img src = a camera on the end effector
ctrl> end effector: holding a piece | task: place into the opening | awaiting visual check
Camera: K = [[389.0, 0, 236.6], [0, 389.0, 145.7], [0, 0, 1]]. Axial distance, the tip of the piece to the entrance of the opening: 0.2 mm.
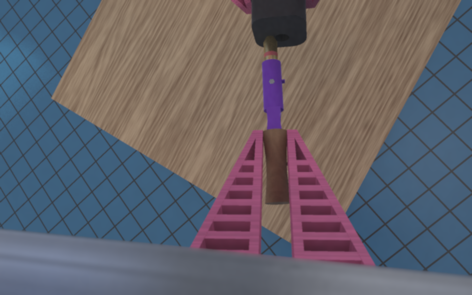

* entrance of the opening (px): (281, 37)
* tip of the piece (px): (270, 37)
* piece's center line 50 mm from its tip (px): (275, 150)
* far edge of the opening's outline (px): (281, 41)
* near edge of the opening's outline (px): (281, 34)
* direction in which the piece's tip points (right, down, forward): [-0.02, -0.97, 0.25]
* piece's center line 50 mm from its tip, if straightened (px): (271, 150)
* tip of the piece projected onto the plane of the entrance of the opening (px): (270, 37)
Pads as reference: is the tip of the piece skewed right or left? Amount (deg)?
left, 2°
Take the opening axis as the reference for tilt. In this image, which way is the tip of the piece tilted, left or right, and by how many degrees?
Left, 2 degrees
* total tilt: 2°
